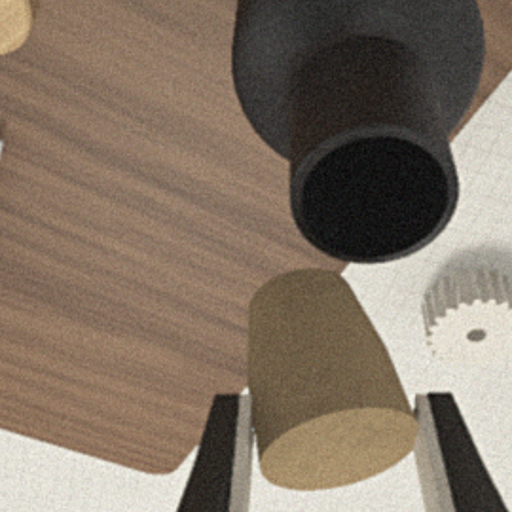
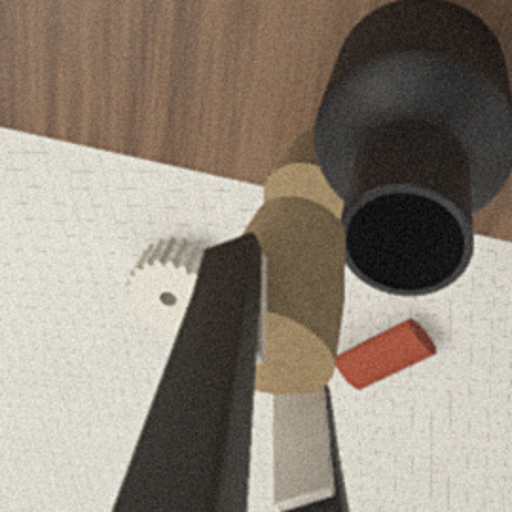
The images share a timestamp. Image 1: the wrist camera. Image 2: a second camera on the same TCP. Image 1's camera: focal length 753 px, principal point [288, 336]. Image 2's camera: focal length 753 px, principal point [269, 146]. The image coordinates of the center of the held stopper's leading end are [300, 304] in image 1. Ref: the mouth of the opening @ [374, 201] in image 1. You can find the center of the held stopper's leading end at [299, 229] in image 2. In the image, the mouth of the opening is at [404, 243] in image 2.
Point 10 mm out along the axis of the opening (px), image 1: [378, 231]
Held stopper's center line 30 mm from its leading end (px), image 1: [332, 421]
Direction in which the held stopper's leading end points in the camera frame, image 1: [-0.20, -0.79, 0.58]
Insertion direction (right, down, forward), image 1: [0.00, -0.72, 0.69]
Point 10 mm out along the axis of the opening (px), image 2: [402, 266]
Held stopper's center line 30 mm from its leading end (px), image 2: [270, 327]
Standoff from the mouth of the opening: 7.3 mm
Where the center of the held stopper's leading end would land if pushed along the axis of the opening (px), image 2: [303, 214]
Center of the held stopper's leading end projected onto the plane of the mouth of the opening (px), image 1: [299, 281]
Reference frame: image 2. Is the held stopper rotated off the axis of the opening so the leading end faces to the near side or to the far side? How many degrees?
Near side, 14°
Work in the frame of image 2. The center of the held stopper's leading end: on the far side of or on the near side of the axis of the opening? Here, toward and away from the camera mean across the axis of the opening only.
Near side
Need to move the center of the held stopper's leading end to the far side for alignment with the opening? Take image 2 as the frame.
Yes
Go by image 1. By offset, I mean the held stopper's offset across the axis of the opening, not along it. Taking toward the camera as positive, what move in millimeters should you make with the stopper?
20.5 mm
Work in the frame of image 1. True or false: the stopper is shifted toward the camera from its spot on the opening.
False
